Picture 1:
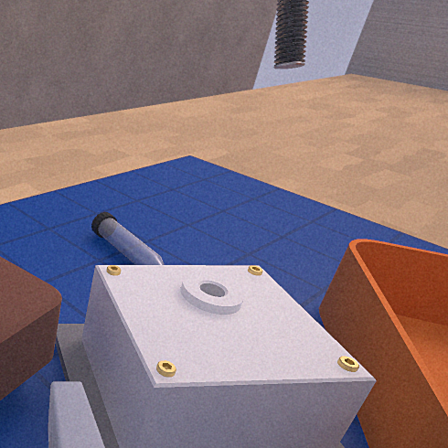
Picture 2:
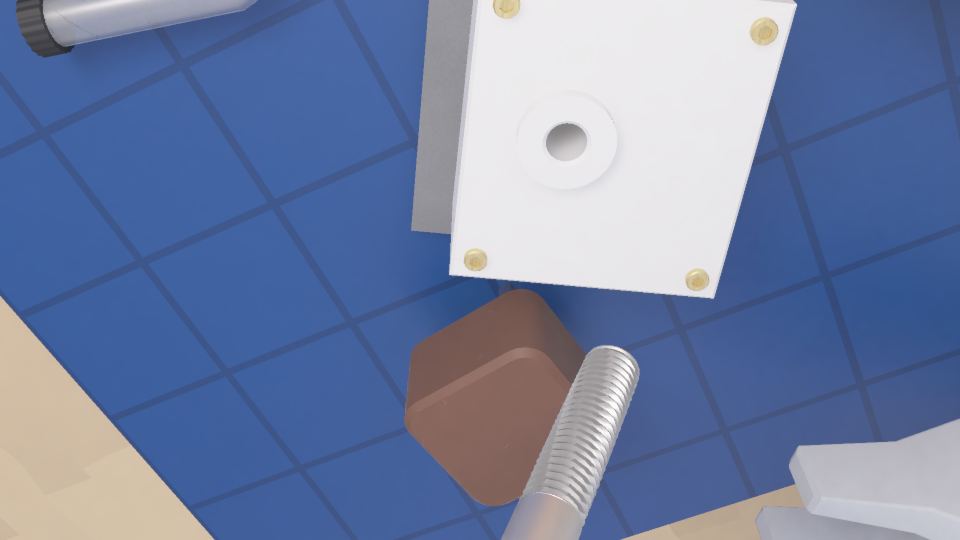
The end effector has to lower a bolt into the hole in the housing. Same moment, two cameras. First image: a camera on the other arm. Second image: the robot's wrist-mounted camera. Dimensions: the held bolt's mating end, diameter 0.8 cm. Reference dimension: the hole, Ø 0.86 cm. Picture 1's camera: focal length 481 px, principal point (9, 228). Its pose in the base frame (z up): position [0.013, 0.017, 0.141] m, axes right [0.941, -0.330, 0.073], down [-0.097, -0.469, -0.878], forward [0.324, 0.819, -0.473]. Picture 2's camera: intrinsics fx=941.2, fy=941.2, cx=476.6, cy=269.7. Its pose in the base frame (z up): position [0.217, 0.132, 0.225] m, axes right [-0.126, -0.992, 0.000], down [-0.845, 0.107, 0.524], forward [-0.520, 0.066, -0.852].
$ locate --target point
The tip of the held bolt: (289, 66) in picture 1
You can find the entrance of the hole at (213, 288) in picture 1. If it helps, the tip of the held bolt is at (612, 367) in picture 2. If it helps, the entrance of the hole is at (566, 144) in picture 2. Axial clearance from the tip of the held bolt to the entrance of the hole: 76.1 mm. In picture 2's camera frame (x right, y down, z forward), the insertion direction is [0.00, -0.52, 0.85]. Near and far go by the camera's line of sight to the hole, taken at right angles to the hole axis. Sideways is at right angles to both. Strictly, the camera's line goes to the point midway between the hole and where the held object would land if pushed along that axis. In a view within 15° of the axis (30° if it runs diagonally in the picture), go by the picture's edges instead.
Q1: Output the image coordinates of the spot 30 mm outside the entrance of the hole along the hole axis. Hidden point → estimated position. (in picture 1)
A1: (238, 213)
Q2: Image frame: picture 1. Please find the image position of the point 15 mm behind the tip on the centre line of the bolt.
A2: (292, 10)
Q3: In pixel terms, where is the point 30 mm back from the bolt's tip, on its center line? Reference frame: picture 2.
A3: (546, 523)
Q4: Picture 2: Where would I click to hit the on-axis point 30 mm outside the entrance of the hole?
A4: (580, 212)
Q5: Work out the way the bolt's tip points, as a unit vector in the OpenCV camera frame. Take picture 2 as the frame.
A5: [0.36, -0.50, 0.79]
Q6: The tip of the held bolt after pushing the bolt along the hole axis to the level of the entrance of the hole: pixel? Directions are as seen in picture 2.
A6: (567, 140)
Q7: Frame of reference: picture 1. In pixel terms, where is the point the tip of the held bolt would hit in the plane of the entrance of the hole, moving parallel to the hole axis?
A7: (214, 288)
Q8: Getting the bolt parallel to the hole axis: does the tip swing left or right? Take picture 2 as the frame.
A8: Left
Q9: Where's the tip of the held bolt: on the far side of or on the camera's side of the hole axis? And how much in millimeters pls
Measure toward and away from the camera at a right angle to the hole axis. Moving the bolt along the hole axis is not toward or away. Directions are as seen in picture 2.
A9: Camera's side, 1 mm
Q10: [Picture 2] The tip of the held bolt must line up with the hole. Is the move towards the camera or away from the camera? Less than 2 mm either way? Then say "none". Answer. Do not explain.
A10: none
